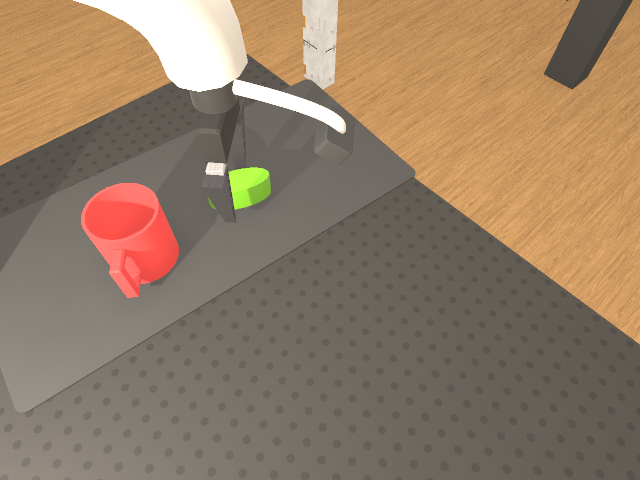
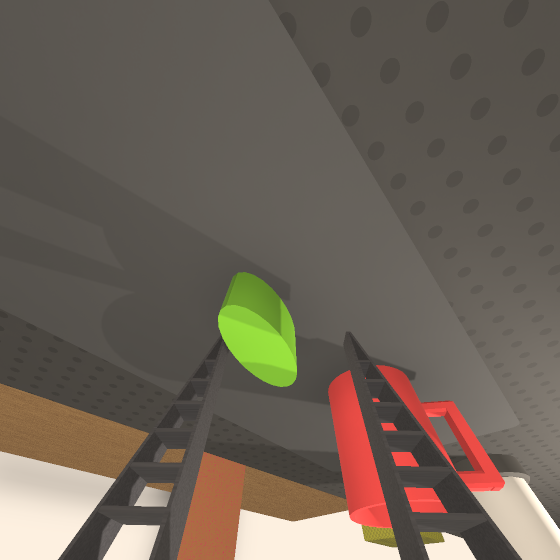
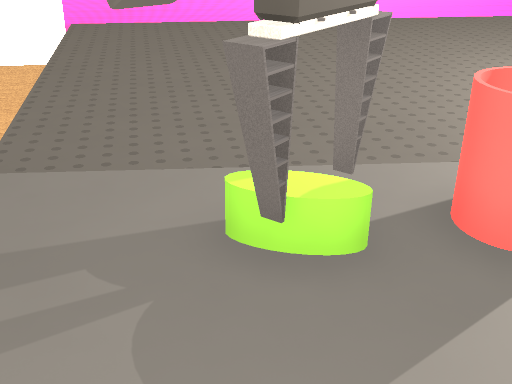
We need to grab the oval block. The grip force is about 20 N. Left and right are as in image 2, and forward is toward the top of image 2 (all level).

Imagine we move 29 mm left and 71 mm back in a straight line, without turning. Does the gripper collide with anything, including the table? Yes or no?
No
